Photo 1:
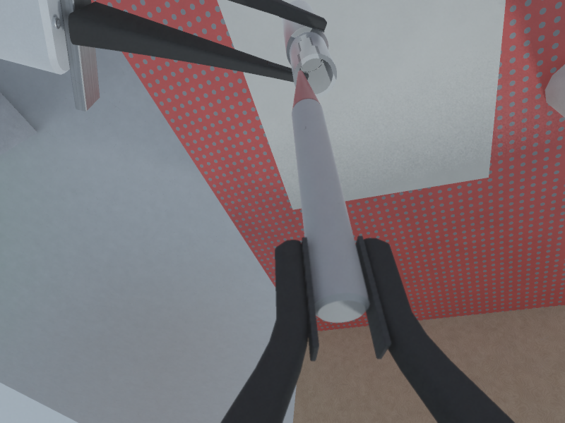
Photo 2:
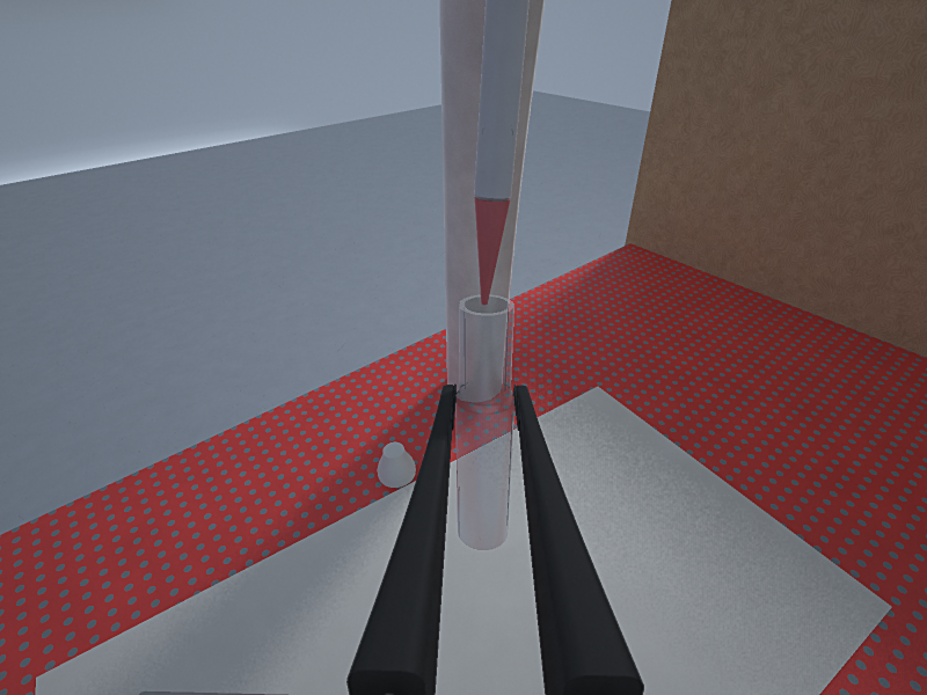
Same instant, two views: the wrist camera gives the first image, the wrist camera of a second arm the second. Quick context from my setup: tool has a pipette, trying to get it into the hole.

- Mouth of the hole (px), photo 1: (315, 76)
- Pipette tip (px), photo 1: (300, 72)
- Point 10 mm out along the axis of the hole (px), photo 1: (317, 85)
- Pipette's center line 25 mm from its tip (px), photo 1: (305, 100)
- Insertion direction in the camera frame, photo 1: [-0.03, -0.69, 0.72]
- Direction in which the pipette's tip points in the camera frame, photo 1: [-0.03, -0.73, 0.68]
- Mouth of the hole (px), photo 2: (486, 304)
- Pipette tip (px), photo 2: (484, 303)
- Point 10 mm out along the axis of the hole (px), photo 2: (486, 277)
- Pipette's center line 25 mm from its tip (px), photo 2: (490, 228)
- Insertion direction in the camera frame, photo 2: [0.01, 0.89, 0.45]
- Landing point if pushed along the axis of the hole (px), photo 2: (484, 313)
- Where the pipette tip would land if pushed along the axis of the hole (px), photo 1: (299, 70)
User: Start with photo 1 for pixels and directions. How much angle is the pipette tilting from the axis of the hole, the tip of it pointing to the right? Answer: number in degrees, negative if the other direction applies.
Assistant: +1
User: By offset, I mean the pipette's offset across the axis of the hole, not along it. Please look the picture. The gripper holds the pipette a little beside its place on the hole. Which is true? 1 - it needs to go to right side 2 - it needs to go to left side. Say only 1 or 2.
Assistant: 1
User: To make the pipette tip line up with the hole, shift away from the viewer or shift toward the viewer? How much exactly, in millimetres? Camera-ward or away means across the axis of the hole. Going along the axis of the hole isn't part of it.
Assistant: Away, 5.0 mm
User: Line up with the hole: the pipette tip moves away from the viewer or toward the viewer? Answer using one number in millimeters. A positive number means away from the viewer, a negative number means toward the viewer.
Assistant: +5.0
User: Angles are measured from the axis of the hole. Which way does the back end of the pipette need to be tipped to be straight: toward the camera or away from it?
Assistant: The back end needs to be tipped toward the camera.
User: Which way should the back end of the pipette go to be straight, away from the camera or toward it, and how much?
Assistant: Toward the camera, 3 degrees.
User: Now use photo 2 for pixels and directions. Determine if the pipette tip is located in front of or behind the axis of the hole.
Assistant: In front
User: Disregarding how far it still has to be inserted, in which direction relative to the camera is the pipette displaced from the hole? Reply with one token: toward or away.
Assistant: toward
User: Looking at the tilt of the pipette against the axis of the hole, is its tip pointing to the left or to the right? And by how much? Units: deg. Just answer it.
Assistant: Left, 3°
